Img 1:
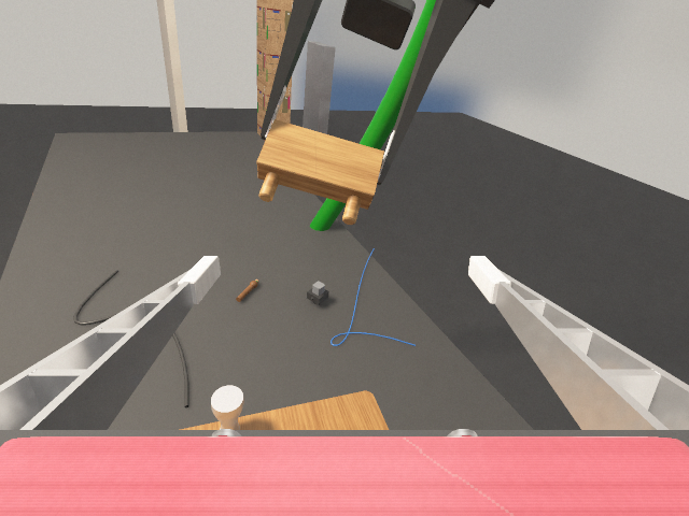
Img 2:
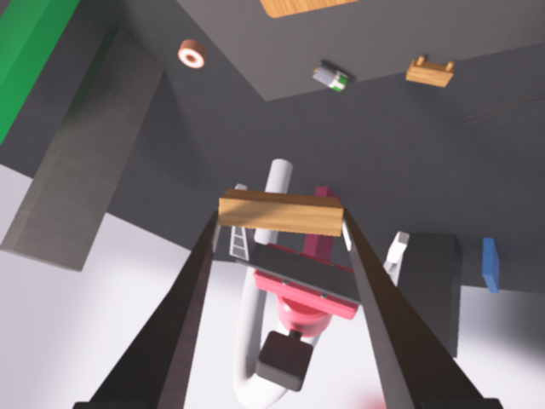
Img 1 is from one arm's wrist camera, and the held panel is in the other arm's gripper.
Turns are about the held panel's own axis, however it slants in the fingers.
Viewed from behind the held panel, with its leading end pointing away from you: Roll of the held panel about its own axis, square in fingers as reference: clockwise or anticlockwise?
Clockwise
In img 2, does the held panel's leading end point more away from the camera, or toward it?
Away
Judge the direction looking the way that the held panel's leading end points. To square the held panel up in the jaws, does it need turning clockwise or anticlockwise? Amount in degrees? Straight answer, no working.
Anticlockwise, 6°
